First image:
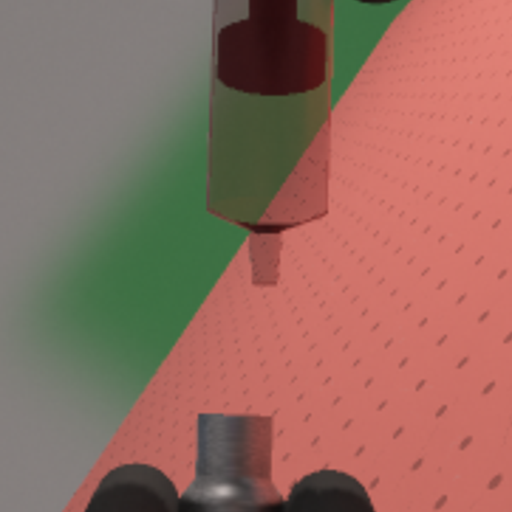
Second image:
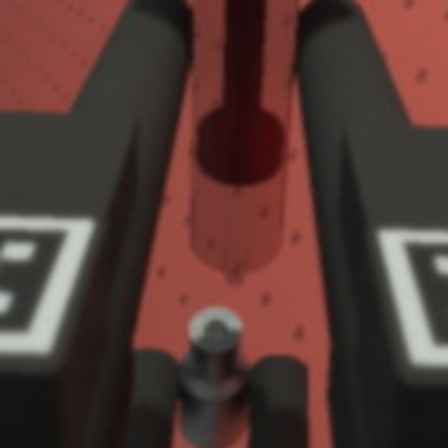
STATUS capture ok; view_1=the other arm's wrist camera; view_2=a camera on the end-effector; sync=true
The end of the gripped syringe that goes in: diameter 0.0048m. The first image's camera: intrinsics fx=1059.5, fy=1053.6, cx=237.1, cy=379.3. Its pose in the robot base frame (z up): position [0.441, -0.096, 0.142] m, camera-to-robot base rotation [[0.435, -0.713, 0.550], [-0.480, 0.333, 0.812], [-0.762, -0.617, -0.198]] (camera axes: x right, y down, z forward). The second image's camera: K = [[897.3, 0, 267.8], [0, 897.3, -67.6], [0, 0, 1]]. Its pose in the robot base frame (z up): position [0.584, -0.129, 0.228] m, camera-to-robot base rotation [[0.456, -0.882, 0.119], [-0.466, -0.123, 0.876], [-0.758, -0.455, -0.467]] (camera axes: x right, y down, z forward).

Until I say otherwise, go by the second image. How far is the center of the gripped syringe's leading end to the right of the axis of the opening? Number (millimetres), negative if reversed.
+4
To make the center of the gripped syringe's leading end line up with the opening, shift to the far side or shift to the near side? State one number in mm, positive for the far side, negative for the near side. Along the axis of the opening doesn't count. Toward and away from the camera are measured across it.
+4
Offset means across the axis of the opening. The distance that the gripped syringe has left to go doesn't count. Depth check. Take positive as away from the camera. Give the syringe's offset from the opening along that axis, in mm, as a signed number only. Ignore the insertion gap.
-4
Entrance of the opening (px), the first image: [235, 415]
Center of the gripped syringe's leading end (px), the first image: [264, 284]
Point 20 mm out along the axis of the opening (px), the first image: [239, 286]
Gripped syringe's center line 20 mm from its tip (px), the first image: [268, 153]
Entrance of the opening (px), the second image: [215, 329]
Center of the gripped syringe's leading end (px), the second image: [234, 279]
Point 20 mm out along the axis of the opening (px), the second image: [217, 261]
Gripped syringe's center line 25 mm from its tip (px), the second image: [238, 184]
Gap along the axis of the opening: 20 mm
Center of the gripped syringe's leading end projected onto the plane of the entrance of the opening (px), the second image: [231, 346]
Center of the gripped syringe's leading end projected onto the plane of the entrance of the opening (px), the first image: [260, 415]
